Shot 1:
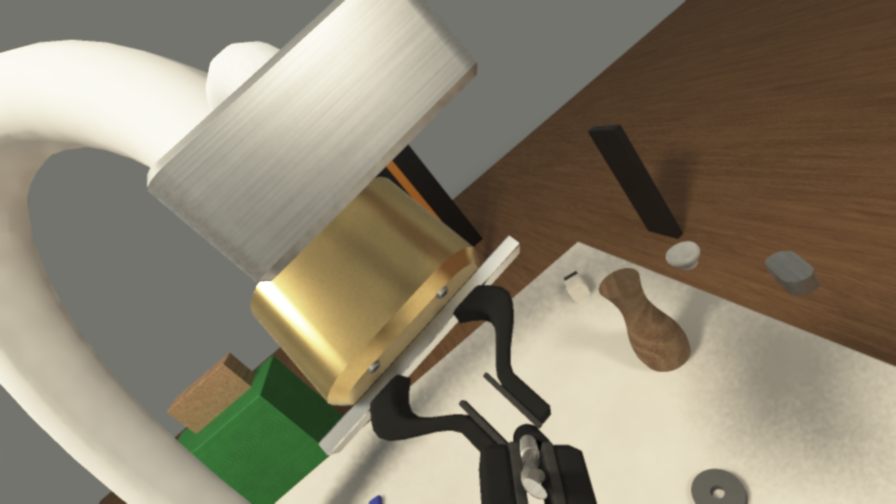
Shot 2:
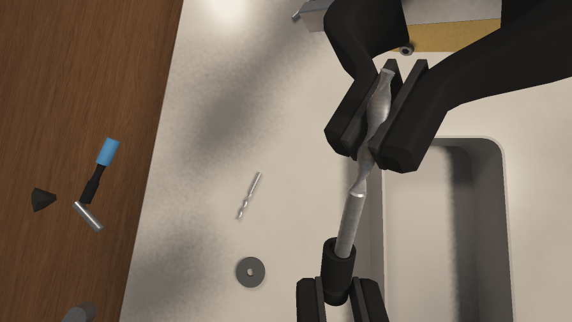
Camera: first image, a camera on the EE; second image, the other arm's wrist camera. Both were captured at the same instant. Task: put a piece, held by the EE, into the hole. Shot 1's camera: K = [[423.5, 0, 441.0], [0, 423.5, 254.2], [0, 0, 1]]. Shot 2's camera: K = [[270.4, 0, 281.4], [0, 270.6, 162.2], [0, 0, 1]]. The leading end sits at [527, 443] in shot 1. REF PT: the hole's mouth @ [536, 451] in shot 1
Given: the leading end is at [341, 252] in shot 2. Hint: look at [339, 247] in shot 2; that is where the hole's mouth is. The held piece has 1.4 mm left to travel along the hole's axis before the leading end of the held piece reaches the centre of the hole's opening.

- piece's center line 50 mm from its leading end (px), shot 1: [533, 481]
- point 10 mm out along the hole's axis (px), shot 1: [540, 457]
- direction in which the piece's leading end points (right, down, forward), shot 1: [0.17, 0.27, 0.95]
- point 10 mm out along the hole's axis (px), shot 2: [343, 223]
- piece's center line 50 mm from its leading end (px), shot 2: [381, 95]
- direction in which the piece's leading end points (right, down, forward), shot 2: [-0.05, 0.84, 0.53]
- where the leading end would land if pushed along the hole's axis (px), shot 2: [341, 256]
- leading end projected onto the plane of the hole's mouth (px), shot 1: [527, 442]

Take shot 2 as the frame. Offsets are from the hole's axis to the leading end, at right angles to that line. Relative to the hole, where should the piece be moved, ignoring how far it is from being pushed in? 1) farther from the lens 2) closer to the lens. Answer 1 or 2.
1

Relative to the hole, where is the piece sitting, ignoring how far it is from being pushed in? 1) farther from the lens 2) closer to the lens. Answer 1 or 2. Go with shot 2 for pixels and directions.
2

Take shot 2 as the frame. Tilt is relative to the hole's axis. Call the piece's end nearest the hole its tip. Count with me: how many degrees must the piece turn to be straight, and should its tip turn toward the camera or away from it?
3 degrees, toward the camera.

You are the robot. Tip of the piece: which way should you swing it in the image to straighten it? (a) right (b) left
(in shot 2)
a

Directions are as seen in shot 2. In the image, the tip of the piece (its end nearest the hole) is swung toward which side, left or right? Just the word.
left

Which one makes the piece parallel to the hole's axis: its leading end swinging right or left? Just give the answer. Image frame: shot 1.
left

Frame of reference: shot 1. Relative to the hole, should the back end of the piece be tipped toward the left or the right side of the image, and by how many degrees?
Toward the right side, 5 degrees
